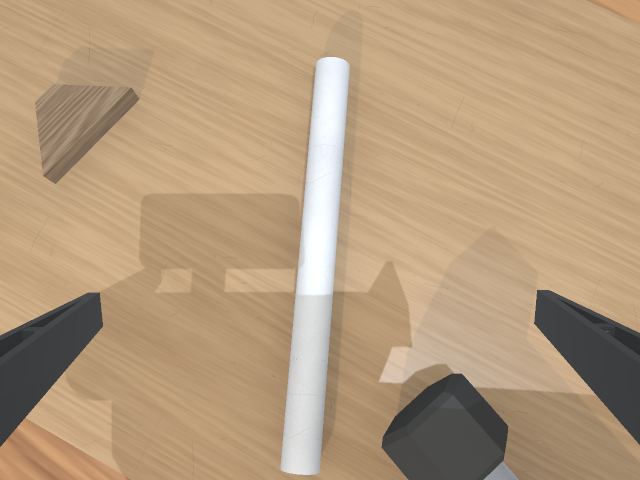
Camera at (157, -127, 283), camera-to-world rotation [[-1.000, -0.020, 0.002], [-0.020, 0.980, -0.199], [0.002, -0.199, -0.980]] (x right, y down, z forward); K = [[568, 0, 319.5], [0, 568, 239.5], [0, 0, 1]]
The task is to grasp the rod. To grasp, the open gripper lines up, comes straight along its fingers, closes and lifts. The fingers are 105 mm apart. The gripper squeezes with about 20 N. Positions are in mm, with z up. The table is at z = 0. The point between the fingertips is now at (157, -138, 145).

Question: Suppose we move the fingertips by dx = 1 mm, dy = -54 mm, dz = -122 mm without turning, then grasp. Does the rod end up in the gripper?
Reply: No
